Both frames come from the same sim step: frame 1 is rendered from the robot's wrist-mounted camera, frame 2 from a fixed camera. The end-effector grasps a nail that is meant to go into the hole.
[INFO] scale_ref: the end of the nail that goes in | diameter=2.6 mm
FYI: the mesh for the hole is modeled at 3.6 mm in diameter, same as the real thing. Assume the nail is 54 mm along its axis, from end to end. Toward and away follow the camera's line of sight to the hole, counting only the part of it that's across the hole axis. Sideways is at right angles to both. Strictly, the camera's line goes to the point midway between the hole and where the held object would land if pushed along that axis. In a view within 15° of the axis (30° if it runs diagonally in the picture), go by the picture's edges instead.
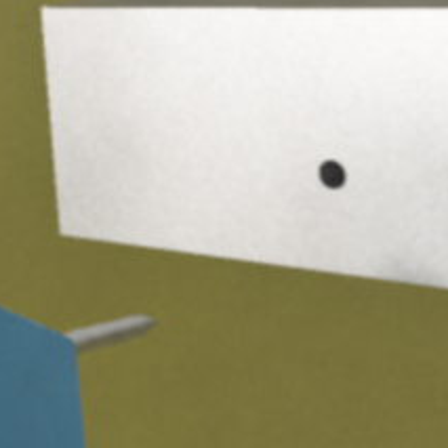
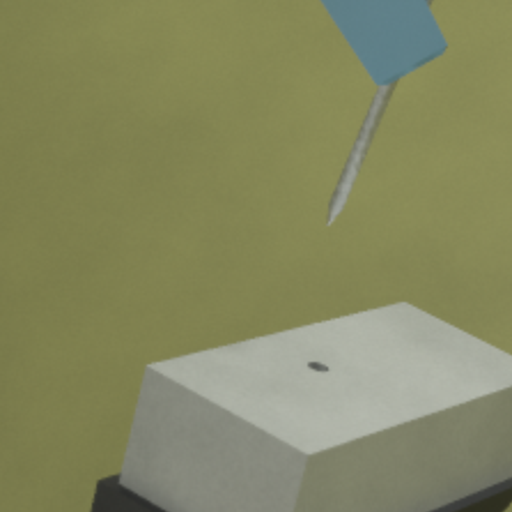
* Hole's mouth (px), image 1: [332, 174]
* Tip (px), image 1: [156, 321]
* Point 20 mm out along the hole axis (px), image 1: [248, 216]
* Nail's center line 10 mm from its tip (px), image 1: [107, 334]
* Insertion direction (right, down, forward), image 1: [0.65, -0.11, 0.75]
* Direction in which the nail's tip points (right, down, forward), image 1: [0.65, 0.05, 0.76]
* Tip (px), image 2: [327, 225]
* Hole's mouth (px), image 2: [318, 366]
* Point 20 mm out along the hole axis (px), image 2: [348, 253]
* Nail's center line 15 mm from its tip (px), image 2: [360, 147]
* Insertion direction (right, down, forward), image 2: [-0.29, 0.89, 0.35]
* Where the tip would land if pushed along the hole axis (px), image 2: [303, 316]
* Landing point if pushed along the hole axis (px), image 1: [228, 280]
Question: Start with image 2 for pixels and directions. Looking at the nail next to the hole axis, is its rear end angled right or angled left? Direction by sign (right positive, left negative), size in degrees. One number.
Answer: 8
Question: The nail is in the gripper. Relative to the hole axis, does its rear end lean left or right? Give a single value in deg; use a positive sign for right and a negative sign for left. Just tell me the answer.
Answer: 8
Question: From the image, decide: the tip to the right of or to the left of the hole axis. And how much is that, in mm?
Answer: 4 mm left
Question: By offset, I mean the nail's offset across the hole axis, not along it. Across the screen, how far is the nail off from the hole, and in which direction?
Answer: 4 mm to the left
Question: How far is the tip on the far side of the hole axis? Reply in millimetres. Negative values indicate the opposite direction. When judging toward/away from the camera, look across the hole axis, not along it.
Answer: 21
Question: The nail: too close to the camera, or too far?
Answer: Too far
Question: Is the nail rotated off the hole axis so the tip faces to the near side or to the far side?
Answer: Far side
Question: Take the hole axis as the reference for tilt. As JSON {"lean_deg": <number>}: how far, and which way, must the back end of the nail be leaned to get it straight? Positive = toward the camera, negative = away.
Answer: {"lean_deg": -5}
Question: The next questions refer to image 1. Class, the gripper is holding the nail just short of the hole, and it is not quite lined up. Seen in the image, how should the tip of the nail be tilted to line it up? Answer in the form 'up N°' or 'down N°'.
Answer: up 8°
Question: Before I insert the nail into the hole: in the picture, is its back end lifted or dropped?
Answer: Lifted
